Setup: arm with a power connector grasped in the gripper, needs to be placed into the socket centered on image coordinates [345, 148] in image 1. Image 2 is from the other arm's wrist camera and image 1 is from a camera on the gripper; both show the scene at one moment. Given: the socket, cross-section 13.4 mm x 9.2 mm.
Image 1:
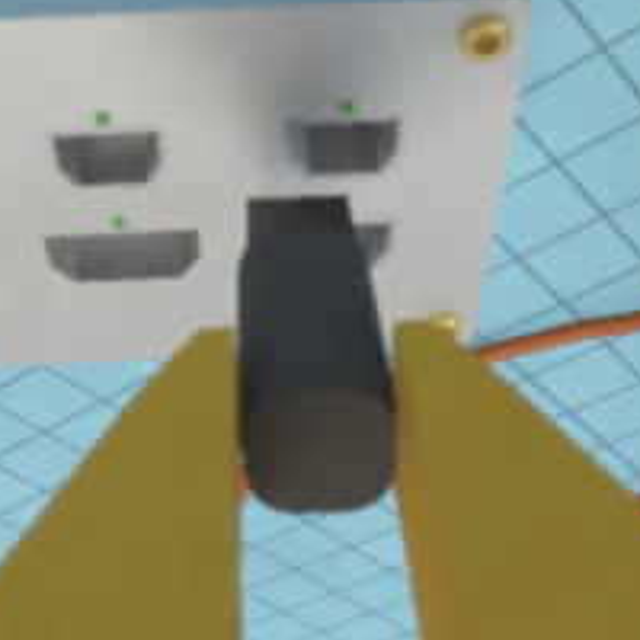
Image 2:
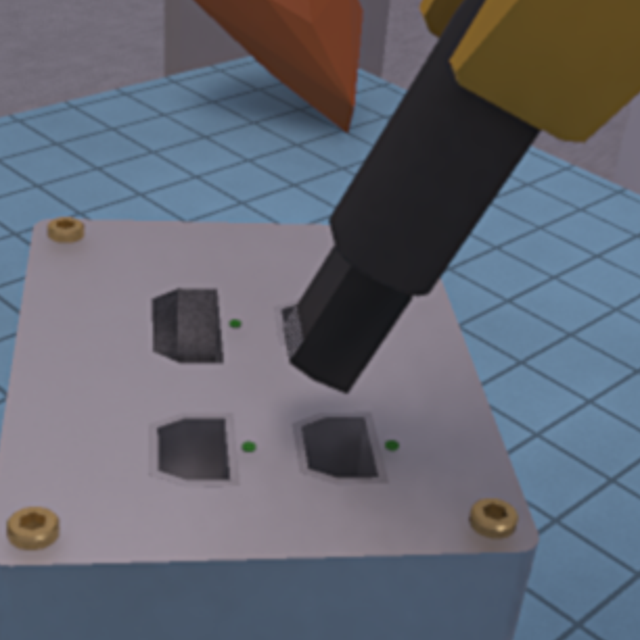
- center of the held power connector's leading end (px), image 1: [297, 227]
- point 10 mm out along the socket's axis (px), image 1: [351, 205]
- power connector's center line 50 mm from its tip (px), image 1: [318, 436]
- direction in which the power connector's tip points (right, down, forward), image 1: [-0.01, -0.48, 0.88]
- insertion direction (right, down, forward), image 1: [-0.04, -0.81, 0.58]
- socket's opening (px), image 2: [338, 447]
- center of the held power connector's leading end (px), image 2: [313, 357]
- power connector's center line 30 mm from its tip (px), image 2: [433, 172]
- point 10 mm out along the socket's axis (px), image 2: [344, 387]
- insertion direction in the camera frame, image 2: [-0.10, 0.79, 0.60]
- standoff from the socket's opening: 10 mm
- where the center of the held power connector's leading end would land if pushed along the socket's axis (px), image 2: [307, 417]
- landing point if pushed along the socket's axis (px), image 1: [292, 169]

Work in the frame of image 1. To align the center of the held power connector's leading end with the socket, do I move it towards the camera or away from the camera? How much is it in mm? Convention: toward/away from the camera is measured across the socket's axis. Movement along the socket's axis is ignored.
towards, 3 mm

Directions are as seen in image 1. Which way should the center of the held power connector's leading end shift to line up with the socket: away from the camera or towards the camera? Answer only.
towards

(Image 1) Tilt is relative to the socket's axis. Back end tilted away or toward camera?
toward
